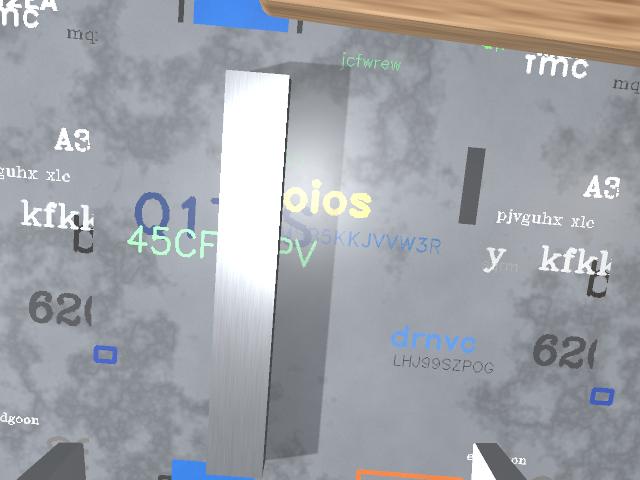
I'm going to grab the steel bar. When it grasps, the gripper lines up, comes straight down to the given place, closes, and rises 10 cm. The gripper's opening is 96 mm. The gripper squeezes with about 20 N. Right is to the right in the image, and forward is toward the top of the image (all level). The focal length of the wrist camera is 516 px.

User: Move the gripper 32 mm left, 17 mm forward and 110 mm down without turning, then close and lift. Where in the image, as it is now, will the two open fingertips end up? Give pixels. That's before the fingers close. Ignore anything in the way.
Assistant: (120, 287) and (332, 287)

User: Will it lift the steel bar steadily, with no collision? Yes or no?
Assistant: Yes
